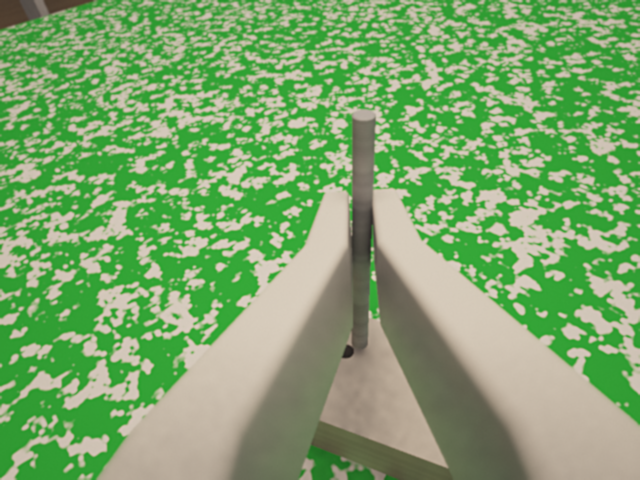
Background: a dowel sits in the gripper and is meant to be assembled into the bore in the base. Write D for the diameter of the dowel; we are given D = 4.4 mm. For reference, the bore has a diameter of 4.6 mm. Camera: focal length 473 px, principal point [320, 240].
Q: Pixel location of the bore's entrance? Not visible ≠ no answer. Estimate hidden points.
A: [345, 351]

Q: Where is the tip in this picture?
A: [359, 343]

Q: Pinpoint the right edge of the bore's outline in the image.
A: [354, 350]

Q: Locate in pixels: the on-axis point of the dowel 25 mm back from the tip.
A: [361, 276]

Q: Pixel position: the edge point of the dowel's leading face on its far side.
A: [359, 337]

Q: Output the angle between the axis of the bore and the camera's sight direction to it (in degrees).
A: 33°

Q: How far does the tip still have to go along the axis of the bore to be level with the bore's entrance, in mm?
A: 3 mm

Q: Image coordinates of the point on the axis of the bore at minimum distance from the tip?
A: [345, 344]

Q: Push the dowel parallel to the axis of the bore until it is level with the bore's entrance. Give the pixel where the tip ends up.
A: [360, 350]

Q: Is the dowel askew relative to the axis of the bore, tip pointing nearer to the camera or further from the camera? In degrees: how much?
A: nearer, 4°

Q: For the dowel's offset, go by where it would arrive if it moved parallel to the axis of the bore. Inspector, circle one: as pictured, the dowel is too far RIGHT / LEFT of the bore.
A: Right

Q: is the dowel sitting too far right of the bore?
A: yes

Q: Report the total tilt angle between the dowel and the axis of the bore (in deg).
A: 5°
